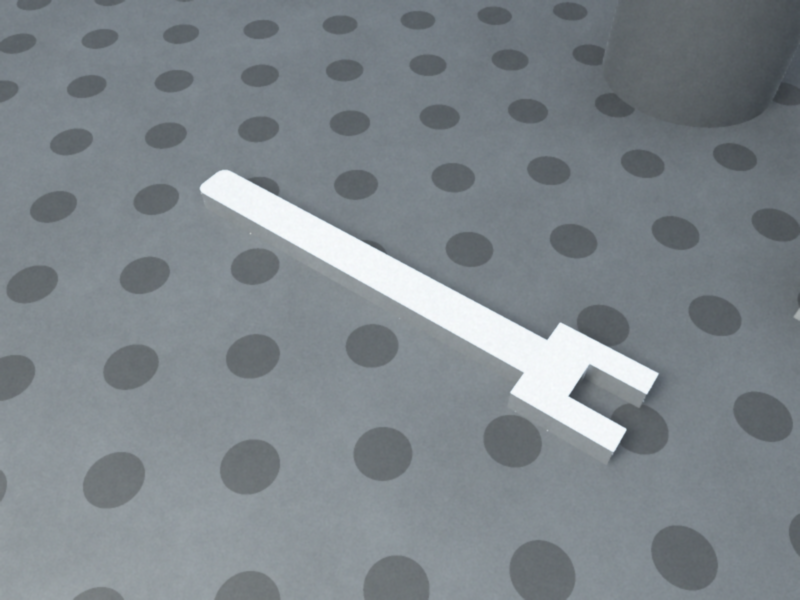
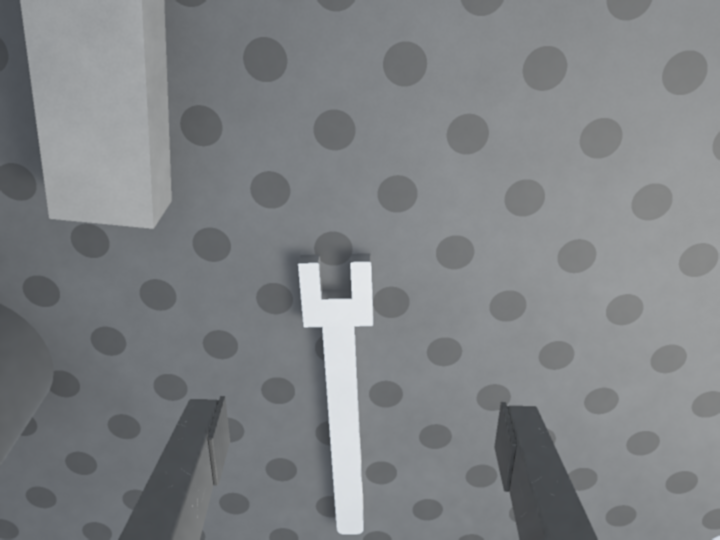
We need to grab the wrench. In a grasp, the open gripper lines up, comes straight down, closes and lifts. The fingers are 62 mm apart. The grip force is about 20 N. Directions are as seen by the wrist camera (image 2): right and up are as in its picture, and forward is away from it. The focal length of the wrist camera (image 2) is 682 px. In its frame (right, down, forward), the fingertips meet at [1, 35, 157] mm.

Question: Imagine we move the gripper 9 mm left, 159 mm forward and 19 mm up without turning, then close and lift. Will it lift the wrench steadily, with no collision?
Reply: Yes.

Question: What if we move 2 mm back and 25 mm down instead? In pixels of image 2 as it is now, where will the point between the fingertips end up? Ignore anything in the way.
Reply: [362, 532]

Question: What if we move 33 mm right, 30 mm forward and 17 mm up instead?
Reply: [481, 335]

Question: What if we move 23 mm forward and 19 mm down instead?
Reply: [362, 472]

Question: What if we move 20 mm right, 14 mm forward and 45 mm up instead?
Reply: [441, 228]

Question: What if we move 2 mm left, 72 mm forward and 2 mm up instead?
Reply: [355, 367]
